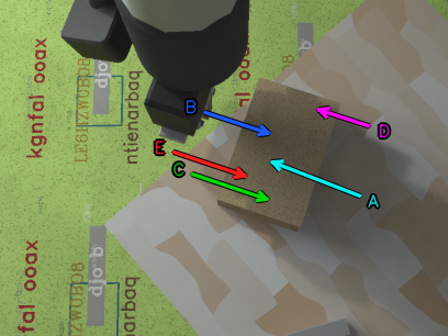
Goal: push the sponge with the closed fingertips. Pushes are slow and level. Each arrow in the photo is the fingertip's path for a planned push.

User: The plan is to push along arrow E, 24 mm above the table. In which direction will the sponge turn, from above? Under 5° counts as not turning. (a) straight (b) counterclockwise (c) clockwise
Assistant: b
